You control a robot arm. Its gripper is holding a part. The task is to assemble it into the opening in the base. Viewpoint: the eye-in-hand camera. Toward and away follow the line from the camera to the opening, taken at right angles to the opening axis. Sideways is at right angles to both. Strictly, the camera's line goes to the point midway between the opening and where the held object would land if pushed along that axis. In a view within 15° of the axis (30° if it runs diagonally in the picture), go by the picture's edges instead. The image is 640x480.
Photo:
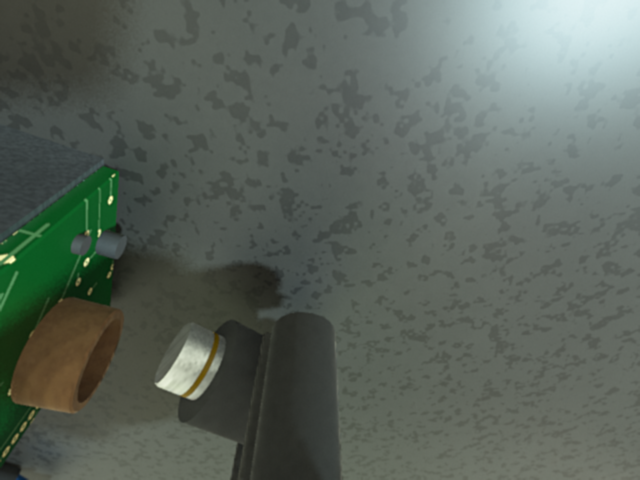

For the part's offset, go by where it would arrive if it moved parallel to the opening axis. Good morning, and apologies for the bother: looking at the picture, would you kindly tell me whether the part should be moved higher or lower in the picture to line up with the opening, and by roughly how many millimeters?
Lower, by 4.5 mm
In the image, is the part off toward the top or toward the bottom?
Top
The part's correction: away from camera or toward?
Toward the camera.
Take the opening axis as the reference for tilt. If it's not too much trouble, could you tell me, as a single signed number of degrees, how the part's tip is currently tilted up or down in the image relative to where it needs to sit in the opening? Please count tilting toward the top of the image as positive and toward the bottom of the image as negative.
+10°
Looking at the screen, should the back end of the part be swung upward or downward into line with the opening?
upward
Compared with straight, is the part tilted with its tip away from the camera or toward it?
It's tilted with its tip toward the camera.
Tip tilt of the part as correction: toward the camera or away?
As correction, the tip should be tilted 16° away from the camera.
